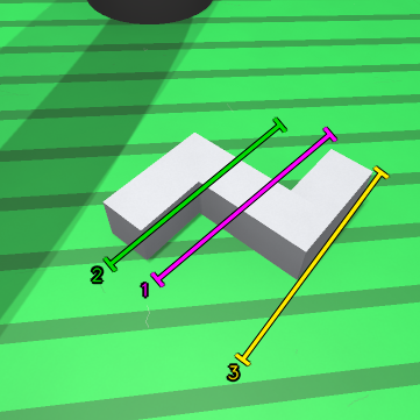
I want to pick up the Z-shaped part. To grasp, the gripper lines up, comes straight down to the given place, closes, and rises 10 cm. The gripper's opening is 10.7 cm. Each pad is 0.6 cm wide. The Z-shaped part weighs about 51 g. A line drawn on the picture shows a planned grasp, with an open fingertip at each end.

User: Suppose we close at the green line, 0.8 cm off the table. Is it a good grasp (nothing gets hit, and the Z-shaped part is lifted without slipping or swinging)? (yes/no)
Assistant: yes
